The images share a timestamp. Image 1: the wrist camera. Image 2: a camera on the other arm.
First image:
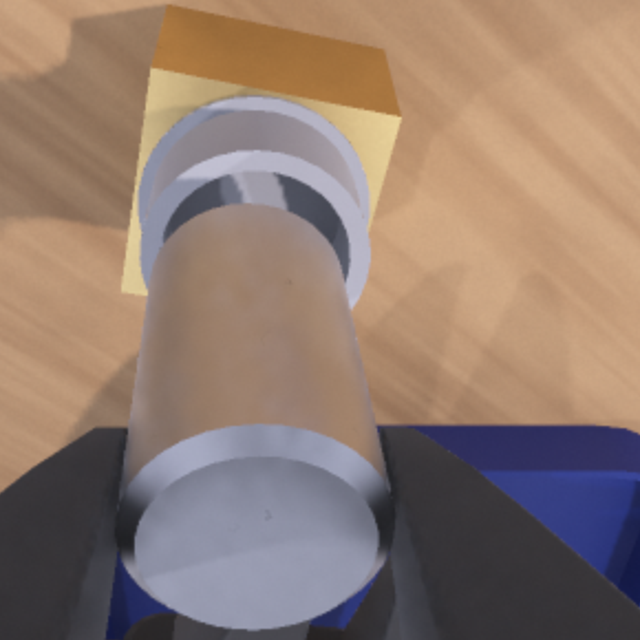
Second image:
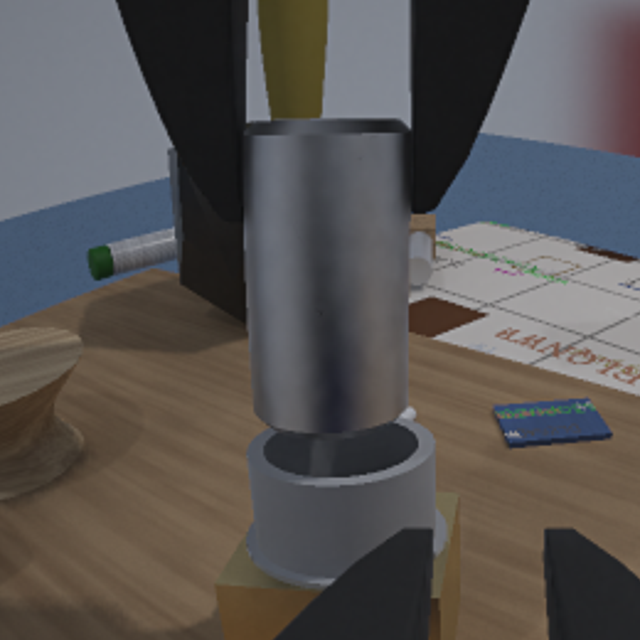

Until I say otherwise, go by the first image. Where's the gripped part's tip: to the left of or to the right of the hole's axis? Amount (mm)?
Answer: left, 1.3 mm

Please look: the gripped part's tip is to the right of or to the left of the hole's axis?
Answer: left

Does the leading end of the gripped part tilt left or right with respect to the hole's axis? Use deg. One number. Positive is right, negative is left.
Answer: -1.0
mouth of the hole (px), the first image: (255, 260)
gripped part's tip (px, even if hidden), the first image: (246, 285)
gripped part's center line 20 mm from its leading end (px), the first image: (250, 366)
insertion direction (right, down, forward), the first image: [-0.04, -0.53, 0.85]
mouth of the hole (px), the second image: (340, 444)
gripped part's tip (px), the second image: (331, 413)
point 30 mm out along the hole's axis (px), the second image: (333, 277)
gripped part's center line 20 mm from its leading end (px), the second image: (327, 301)
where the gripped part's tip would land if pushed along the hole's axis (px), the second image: (333, 446)
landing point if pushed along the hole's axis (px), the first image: (246, 264)

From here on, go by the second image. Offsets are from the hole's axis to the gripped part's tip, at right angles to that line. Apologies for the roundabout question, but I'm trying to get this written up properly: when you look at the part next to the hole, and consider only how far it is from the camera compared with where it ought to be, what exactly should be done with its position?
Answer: Move it farther from the camera

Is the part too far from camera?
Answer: No

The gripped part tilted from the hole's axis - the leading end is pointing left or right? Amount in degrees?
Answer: left, 0.9°
